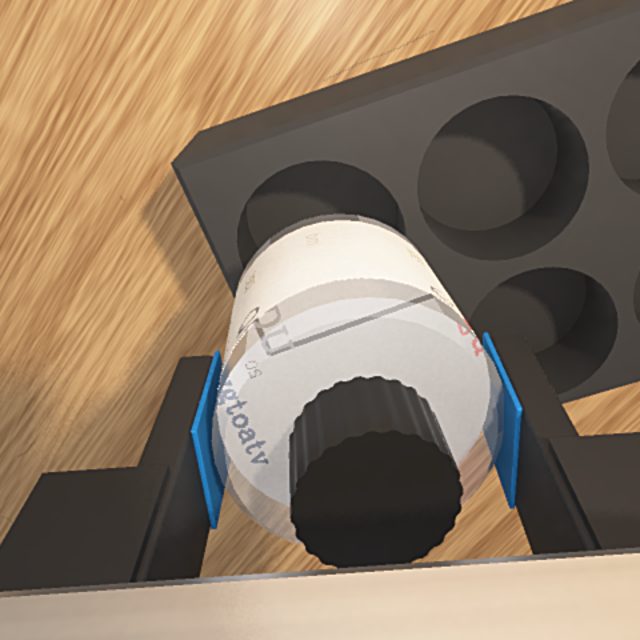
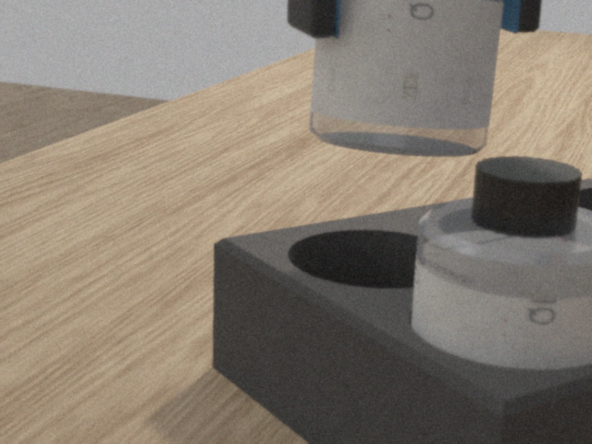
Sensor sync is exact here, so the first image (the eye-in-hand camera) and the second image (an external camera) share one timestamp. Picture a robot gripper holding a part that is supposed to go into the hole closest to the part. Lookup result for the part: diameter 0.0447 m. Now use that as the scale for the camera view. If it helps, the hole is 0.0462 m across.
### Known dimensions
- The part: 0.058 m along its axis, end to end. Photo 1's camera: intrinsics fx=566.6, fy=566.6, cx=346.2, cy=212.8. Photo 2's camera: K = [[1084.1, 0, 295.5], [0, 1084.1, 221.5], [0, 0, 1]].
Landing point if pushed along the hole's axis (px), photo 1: [332, 249]
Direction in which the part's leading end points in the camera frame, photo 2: [-0.08, 0.98, 0.21]
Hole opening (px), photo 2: [375, 256]
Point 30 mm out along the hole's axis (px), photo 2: [382, 144]
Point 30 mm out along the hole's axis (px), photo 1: [322, 296]
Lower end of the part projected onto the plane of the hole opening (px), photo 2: [389, 259]
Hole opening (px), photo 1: [322, 242]
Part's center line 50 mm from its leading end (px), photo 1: [369, 463]

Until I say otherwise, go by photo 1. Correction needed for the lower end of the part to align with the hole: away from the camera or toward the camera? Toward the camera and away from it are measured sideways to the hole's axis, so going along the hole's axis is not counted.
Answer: Toward
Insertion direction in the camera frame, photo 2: [-0.03, 0.95, 0.30]
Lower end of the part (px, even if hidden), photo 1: [336, 306]
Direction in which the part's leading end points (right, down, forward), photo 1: [-0.11, -0.28, 0.95]

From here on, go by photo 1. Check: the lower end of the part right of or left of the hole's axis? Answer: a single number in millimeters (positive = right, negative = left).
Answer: 2.9

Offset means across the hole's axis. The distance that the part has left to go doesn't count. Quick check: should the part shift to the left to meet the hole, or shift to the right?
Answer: It should shift to the left.
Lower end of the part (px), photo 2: [396, 143]

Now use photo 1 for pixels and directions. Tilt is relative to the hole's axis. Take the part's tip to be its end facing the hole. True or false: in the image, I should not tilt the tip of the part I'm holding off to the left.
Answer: True

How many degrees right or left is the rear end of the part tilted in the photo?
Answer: 4° right.

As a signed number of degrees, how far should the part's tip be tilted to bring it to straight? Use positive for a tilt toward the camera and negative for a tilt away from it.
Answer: +5°

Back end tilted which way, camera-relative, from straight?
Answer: Toward the camera.

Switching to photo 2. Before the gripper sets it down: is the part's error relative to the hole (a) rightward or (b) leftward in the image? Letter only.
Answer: a

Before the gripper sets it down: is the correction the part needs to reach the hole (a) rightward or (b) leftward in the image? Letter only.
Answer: b
